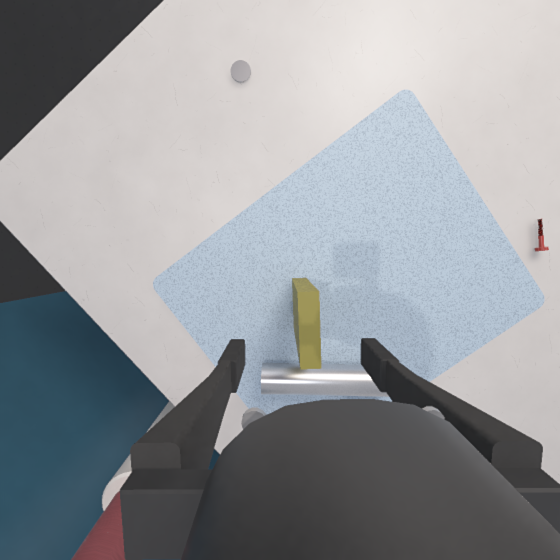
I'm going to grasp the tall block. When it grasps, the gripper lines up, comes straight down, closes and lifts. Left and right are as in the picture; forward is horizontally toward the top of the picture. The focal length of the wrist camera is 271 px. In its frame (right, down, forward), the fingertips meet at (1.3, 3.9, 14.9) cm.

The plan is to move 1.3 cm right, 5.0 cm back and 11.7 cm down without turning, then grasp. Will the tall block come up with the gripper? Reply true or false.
false

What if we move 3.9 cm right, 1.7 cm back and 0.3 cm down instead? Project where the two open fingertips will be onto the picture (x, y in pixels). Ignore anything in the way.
(315, 380) and (427, 379)

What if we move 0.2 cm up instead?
(245, 353) and (361, 352)
